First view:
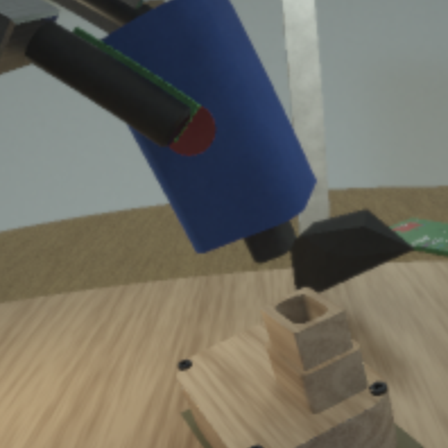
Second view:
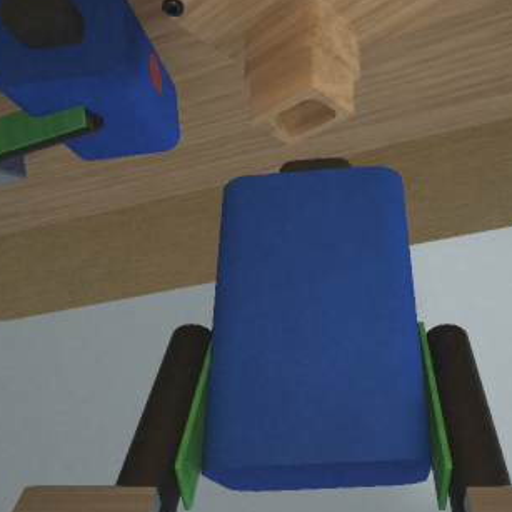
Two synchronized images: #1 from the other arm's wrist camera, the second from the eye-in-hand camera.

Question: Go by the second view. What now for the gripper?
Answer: Tilt the held piece's tail end 10° away from the viewer, pivoting on its tip. Turn it 35° anticlockwise, as seen from its tail end. Move the held piece 4.1 mm to the left and 3.9 mm away from the viewer. Then guide it straight in.

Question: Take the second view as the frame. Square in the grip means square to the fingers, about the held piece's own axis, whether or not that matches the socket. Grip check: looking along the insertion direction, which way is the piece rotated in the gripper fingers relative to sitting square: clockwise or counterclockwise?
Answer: Counterclockwise

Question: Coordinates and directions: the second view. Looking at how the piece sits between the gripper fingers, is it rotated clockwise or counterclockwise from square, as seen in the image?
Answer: Counterclockwise

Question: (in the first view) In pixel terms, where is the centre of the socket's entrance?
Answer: (300,308)

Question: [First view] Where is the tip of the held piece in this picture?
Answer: (276,249)

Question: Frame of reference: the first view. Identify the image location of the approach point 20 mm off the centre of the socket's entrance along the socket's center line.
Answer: (284,249)

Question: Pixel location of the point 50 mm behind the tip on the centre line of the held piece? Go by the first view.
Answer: (201,97)

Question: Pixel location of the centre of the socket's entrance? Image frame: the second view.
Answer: (301,118)

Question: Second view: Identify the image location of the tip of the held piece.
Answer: (316,172)

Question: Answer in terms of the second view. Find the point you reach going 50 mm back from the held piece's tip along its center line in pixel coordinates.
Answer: (319,354)

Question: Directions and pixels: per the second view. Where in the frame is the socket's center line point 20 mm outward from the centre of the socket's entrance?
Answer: (300,183)

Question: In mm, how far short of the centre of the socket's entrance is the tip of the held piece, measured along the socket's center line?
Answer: 18.7 mm

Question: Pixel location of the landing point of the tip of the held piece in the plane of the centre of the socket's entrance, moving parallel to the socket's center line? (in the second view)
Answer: (316,110)

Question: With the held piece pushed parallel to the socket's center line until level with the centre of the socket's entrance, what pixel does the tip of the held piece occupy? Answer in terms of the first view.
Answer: (292,303)

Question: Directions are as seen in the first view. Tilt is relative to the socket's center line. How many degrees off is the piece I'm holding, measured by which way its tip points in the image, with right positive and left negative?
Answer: 9°

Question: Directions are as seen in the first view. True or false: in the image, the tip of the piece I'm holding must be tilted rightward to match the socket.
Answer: False

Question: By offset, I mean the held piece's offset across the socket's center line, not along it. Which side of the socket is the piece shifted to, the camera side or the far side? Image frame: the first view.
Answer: The far side, 5.3 mm.

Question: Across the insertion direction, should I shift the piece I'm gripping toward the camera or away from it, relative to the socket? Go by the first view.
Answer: I should shift it toward the camera.
